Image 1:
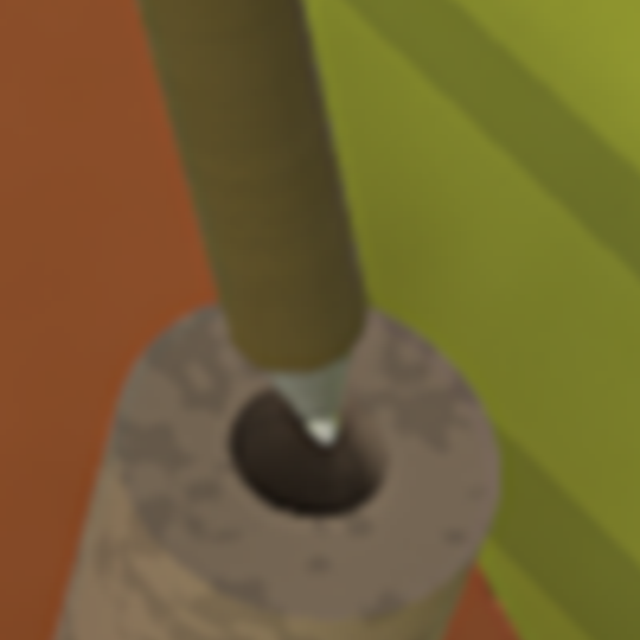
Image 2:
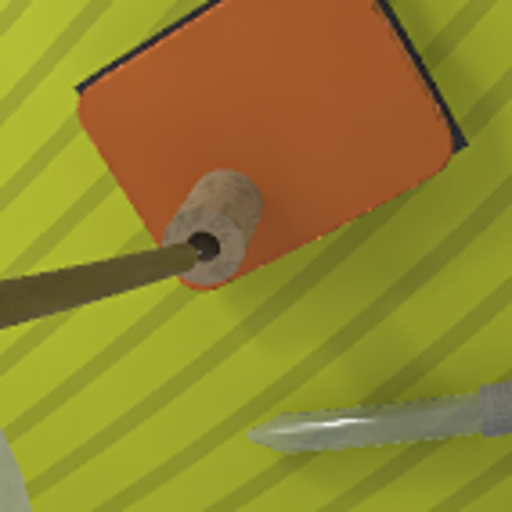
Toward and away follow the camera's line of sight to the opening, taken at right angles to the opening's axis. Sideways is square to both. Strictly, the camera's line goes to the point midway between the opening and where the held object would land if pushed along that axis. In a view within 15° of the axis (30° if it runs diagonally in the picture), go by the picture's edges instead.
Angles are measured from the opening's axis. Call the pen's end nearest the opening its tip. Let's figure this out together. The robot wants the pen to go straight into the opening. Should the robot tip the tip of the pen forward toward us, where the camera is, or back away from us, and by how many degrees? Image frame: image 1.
Forward toward us, 9 degrees.

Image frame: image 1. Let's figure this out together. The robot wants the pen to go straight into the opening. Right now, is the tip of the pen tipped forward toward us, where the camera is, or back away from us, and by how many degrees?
Back away from us, 9 degrees.

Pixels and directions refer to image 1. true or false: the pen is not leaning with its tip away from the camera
false

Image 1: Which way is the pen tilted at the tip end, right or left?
Right

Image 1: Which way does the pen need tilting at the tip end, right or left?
Left

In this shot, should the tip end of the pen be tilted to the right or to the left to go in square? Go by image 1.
It should be tilted to the left.

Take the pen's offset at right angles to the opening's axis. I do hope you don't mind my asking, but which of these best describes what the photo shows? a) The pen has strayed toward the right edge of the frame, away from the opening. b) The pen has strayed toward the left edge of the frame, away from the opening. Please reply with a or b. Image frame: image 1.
a

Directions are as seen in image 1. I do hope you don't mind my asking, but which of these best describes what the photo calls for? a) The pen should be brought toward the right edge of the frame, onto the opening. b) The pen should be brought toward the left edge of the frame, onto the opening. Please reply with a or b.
b

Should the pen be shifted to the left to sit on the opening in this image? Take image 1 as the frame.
Yes
